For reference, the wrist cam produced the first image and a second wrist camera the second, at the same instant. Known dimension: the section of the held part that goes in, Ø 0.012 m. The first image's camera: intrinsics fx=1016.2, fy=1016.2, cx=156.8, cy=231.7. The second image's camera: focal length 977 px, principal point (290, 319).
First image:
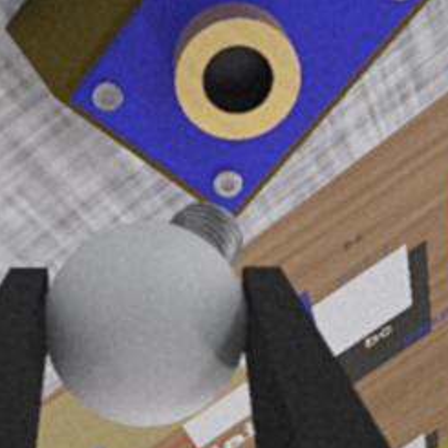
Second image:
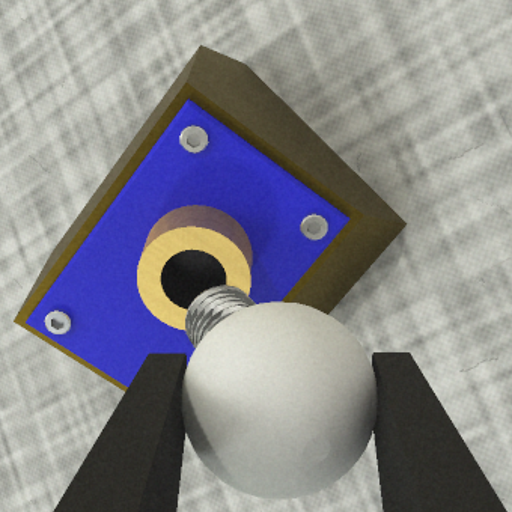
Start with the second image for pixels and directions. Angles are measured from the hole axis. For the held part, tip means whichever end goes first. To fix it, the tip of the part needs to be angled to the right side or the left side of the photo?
It needs to be angled to the right side.
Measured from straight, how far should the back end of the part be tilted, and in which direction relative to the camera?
4.1°, away from the camera
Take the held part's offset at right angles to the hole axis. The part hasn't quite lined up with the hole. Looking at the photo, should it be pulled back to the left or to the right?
It should be pulled back to the left.
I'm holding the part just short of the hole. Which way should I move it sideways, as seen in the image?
Left.
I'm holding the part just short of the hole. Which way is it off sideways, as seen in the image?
Right.
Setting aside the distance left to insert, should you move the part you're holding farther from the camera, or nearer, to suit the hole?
Farther
